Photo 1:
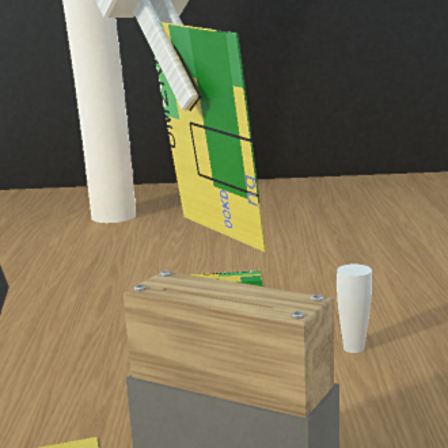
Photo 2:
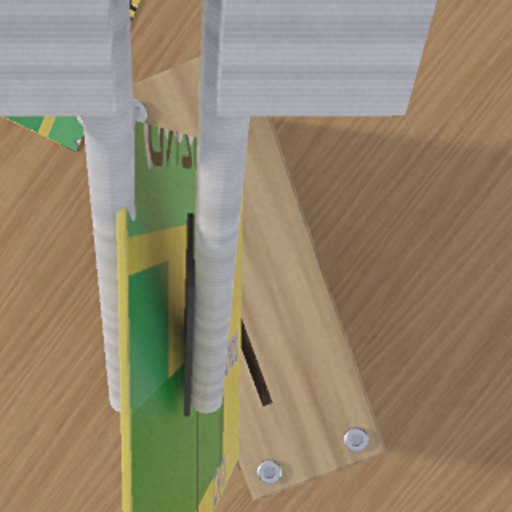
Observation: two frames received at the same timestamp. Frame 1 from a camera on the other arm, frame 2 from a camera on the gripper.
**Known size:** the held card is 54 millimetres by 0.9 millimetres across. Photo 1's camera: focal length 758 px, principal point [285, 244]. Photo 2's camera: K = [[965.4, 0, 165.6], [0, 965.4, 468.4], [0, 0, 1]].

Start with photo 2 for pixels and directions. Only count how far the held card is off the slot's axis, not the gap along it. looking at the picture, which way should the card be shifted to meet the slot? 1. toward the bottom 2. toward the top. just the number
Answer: 2
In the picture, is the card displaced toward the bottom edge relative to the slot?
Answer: Yes
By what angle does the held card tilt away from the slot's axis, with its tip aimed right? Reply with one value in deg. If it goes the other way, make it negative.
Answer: 9.9
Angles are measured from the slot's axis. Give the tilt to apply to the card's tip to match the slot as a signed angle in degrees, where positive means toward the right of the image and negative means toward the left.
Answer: -9.9°
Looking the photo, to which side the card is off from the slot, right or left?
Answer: Right
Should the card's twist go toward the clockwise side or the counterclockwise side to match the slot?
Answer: counterclockwise
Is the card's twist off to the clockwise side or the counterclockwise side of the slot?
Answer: clockwise
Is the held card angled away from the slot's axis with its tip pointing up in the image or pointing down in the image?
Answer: Up
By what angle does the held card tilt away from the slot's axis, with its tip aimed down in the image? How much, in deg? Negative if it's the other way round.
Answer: -4.1
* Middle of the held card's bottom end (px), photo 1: [222, 233]
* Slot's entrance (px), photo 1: [216, 297]
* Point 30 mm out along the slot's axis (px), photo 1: [212, 232]
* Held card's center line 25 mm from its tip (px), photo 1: [214, 178]
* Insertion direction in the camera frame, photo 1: [0.02, 0.95, 0.31]
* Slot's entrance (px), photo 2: [222, 281]
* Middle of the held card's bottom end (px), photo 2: [238, 310]
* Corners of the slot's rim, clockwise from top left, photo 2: [168, 153], [179, 148], [273, 402], [262, 406]
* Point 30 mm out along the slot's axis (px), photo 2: [227, 285]
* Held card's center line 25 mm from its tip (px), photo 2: [218, 330]
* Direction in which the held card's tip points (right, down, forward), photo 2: [0.19, -0.28, 0.94]
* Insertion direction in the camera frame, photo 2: [0.02, -0.21, 0.98]
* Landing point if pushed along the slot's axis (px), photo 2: [231, 302]
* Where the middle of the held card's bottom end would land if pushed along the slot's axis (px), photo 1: [226, 299]
